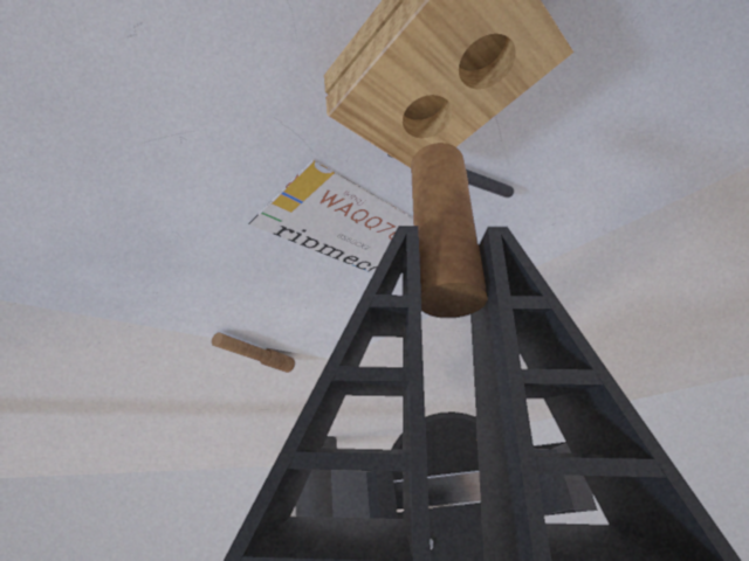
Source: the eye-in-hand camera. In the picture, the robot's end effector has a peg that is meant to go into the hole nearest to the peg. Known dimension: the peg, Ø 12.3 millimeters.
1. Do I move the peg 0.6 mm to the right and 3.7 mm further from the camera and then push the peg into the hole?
No. Tilt the peg's tail end 5.7 deg to the right and 7.5 deg further from the camera, pivoting on its tip. Then make that move, and guide it straight in.

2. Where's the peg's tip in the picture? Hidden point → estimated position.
[437, 165]

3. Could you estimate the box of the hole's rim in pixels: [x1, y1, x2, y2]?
[402, 94, 452, 138]

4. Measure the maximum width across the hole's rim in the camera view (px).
52

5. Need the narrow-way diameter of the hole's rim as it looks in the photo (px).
40

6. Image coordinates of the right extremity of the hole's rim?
[452, 108]

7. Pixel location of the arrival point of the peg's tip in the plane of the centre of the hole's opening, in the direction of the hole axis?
[421, 107]

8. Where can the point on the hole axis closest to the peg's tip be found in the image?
[442, 175]

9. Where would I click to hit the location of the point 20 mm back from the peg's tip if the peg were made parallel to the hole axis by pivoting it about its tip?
[455, 235]
